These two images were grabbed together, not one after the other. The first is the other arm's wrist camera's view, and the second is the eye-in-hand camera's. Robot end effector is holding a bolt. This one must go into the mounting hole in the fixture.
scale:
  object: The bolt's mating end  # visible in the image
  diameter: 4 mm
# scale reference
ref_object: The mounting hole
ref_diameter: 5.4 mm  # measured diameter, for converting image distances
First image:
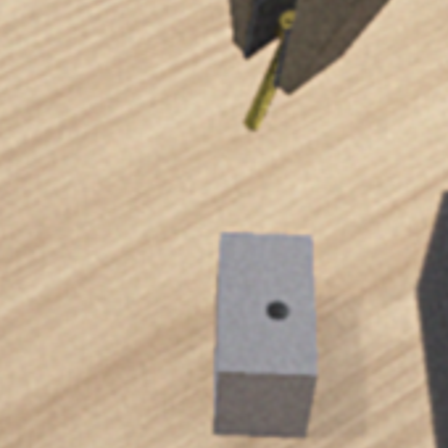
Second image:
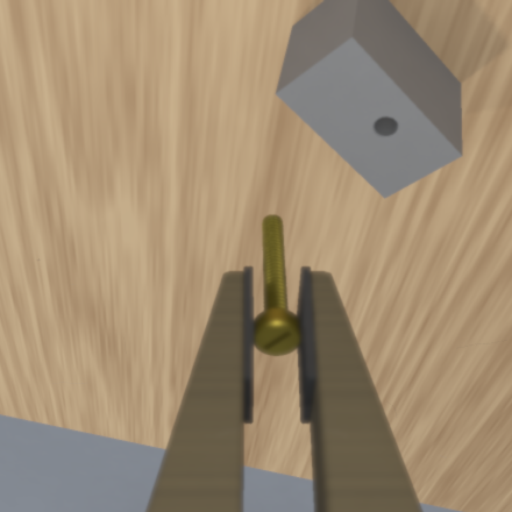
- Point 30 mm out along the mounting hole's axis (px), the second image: (378, 219)
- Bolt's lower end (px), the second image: (272, 222)
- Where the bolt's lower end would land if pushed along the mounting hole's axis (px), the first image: (240, 242)
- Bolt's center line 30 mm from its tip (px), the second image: (276, 334)
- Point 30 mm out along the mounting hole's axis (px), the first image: (288, 230)

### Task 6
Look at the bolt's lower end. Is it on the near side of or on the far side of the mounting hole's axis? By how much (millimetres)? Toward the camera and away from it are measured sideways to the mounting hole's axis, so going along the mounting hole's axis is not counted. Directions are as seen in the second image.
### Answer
Near side, 6.9 mm

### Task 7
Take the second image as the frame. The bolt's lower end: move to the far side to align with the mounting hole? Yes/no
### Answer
Yes
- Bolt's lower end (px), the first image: (251, 124)

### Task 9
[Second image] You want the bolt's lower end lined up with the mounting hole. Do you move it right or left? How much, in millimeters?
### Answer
Right, 20.2 mm

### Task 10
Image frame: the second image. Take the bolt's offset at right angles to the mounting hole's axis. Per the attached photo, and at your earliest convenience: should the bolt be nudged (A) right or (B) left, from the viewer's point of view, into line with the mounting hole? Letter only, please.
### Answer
A
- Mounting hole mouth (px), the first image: (277, 310)
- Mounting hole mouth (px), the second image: (386, 127)

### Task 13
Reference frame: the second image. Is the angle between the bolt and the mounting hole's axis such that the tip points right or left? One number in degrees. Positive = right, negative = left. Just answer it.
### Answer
-9
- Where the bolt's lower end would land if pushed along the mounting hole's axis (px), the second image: (300, 91)

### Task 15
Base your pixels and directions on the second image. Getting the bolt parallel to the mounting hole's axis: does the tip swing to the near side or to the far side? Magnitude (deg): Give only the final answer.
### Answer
Near side, 10°
